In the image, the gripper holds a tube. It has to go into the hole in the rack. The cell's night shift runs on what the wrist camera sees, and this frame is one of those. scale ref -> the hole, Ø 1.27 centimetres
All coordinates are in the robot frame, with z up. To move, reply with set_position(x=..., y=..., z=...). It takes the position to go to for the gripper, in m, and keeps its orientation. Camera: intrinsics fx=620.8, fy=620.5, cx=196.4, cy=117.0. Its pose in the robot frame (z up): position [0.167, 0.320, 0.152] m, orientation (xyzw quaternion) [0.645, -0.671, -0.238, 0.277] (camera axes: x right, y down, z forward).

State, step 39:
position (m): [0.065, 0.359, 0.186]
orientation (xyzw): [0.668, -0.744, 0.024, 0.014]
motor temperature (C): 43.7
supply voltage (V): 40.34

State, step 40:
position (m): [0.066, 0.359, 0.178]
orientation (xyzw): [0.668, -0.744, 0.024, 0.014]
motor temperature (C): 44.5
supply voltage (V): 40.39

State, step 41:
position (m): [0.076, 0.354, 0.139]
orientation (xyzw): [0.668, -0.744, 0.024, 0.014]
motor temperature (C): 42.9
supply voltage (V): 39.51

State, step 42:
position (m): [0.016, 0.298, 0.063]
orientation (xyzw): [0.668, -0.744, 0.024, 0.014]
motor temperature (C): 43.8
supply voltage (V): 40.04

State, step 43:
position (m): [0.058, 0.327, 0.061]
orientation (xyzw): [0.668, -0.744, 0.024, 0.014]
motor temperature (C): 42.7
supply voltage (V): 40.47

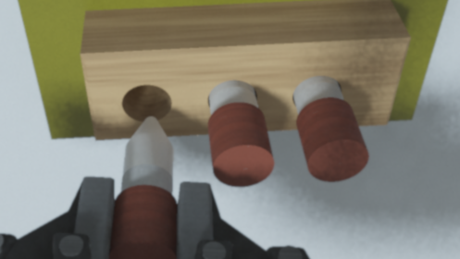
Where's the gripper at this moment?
[0.058, 0.327, 0.061]
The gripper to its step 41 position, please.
set_position(x=0.076, y=0.354, z=0.139)
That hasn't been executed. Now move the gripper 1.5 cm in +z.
set_position(x=0.058, y=0.327, z=0.076)
